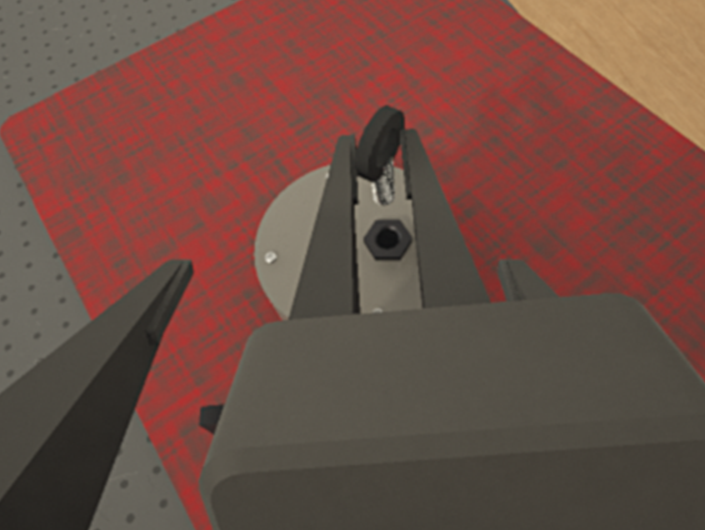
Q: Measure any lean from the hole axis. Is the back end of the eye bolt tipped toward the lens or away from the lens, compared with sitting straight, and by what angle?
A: Toward the lens, 3°

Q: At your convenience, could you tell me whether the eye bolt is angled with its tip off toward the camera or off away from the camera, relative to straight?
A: Away

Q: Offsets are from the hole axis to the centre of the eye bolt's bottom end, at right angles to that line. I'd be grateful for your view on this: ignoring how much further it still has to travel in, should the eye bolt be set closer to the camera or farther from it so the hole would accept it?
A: closer

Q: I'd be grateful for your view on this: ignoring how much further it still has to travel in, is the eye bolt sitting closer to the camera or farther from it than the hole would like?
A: farther
